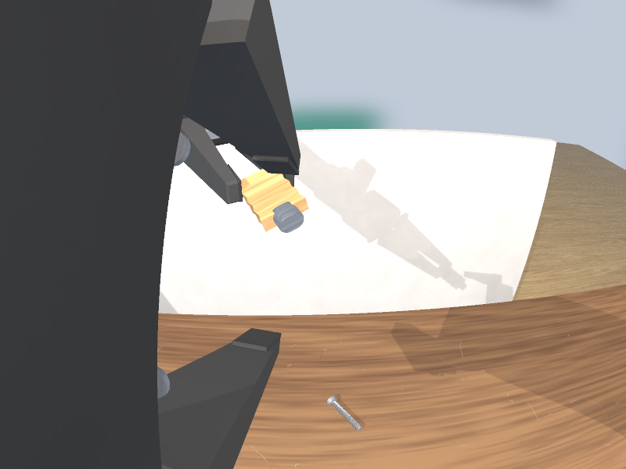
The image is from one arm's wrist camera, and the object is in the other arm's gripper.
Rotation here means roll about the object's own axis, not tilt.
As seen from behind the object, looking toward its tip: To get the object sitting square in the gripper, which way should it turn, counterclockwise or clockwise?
Counterclockwise
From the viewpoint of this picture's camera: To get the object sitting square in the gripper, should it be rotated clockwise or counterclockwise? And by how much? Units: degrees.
Clockwise, 17°
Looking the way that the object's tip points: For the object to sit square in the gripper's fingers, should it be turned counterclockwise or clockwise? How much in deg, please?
Counterclockwise, 17°
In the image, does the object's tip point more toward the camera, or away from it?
Toward
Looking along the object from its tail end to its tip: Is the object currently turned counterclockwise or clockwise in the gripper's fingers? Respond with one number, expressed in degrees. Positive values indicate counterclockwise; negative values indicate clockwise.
-17
